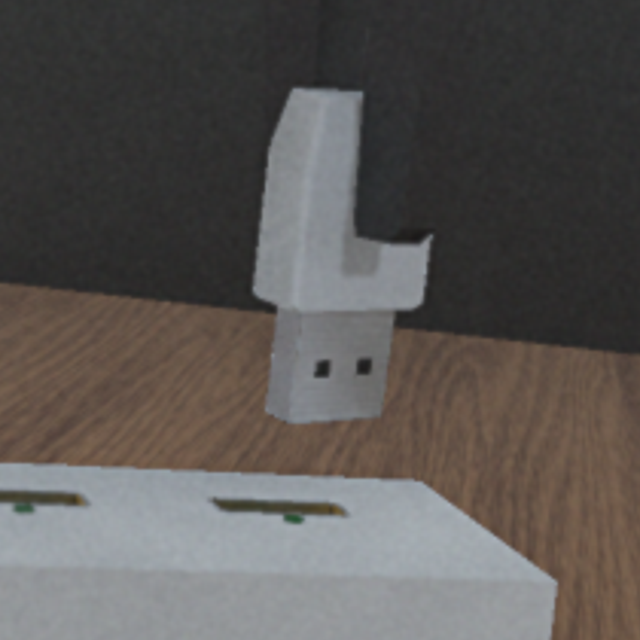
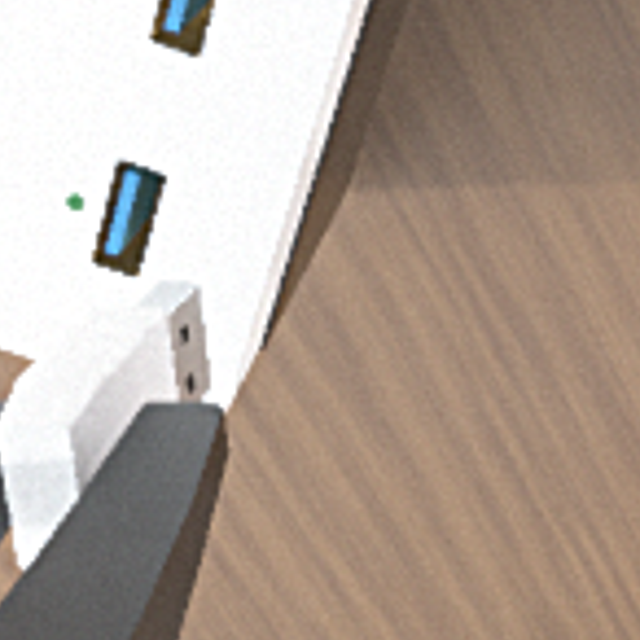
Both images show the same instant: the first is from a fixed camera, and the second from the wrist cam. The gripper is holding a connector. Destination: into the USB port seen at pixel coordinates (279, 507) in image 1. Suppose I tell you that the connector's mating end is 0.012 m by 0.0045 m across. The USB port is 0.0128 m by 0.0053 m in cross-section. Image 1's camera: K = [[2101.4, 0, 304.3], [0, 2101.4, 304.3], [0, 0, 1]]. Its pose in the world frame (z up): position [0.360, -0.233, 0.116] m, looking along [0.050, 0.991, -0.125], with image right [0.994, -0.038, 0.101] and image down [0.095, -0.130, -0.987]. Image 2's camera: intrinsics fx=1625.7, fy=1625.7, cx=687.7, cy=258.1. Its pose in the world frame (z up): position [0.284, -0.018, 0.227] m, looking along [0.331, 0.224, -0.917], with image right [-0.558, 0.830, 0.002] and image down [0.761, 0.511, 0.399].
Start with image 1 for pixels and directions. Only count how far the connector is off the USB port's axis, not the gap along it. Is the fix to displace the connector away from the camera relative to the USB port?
No
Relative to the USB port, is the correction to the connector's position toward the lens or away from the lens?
Toward the lens
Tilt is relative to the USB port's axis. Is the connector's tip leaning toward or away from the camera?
It's leaning away from the camera.
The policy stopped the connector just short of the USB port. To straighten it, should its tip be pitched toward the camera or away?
Its tip should be pitched toward the camera.
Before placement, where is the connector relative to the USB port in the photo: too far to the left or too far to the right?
It's too far to the right.
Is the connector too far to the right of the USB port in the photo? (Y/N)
Y
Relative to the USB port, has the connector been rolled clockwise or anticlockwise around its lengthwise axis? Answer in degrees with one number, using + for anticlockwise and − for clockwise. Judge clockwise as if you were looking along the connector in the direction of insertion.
21.3
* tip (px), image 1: [323, 415]
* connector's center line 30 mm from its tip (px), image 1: [359, 127]
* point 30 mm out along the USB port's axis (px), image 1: [310, 204]
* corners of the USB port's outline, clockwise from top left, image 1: [210, 498], [334, 503], [349, 516], [222, 511]
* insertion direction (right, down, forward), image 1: [-0.10, 0.99, 0.13]
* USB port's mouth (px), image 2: [128, 219]
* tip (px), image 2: [185, 334]
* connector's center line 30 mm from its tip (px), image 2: [59, 480]
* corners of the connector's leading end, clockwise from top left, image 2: [157, 279], [200, 280], [213, 388], [171, 387]
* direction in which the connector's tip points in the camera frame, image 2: [0.07, -0.37, 0.93]
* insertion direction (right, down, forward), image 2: [0.00, -0.40, 0.92]
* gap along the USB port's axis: 7.5 mm
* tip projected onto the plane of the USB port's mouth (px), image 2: [205, 303]
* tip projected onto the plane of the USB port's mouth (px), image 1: [316, 487]
